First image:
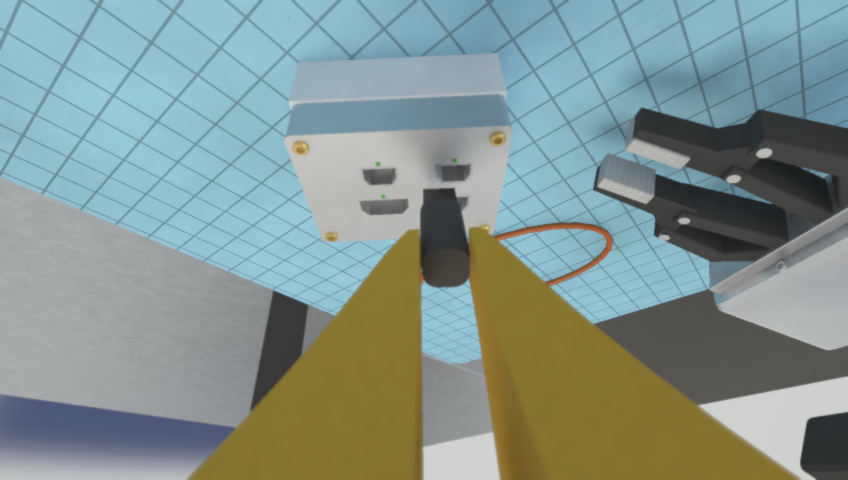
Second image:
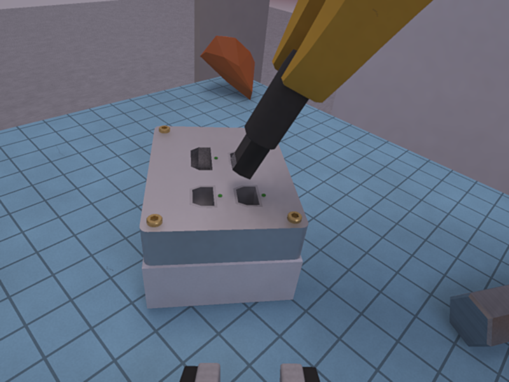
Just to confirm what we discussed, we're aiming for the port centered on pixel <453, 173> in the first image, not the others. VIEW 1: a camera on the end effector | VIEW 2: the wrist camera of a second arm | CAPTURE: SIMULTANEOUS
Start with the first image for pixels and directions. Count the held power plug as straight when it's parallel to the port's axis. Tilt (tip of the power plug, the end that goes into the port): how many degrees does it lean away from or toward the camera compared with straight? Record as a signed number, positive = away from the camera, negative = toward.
25°

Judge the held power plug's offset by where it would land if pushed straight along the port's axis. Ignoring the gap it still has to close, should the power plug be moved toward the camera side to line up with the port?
Yes
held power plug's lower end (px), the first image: (438, 197)
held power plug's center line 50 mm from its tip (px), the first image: (445, 263)
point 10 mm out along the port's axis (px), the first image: (455, 191)
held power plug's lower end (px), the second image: (239, 168)
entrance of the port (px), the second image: (247, 195)
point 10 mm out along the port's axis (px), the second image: (249, 177)
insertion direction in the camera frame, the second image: [-0.10, 0.79, 0.60]
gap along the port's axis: 10 mm
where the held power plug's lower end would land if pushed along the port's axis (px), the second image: (238, 186)
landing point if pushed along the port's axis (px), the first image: (437, 179)
